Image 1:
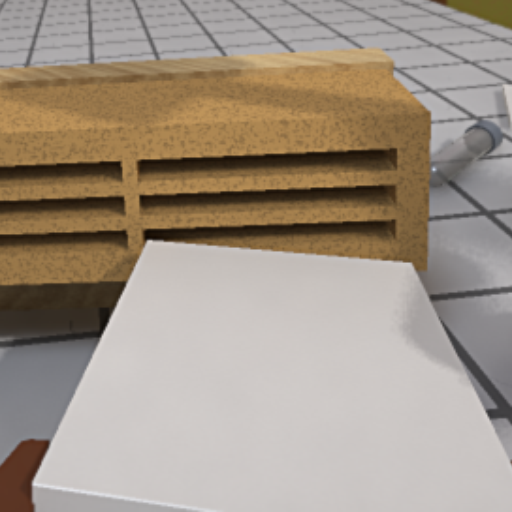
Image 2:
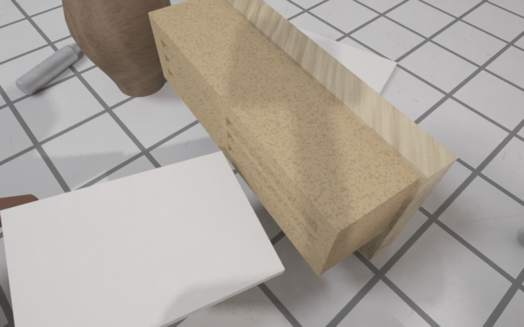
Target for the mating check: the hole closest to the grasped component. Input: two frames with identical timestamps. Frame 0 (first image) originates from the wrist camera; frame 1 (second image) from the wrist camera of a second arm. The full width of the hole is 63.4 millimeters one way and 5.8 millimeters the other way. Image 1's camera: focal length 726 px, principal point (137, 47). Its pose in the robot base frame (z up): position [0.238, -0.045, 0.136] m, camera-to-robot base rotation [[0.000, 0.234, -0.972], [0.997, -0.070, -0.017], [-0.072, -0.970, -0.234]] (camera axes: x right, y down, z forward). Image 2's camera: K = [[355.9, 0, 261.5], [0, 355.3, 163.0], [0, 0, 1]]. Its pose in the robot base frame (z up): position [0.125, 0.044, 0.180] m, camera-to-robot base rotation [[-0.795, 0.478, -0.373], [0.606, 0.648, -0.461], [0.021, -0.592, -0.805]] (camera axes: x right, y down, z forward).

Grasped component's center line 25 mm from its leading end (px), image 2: (195, 226)
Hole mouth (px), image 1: (267, 235)
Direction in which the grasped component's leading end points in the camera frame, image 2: [0.87, -0.26, 0.41]
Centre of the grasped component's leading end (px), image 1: (274, 260)
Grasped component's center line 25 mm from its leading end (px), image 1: (275, 305)
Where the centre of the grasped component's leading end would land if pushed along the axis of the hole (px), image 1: (270, 242)
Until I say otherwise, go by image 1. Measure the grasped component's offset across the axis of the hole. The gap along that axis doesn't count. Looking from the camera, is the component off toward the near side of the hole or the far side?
Far side
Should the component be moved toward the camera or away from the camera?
toward the camera
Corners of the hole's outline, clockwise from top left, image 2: (228, 143), (311, 248), (309, 253), (228, 151)
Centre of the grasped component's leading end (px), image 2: (249, 207)
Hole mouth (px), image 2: (265, 194)
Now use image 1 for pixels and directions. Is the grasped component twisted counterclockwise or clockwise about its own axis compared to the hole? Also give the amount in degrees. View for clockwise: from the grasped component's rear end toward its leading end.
Clockwise, 4°
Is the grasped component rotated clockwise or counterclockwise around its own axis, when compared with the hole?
Clockwise
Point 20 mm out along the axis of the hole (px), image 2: (226, 216)
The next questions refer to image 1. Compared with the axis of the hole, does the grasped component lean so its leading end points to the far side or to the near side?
Far side
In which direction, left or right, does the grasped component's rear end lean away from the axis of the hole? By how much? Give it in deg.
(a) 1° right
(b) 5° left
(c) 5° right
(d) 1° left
b
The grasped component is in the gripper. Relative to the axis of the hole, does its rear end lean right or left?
Left
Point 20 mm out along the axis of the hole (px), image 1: (277, 278)
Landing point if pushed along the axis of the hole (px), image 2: (266, 197)
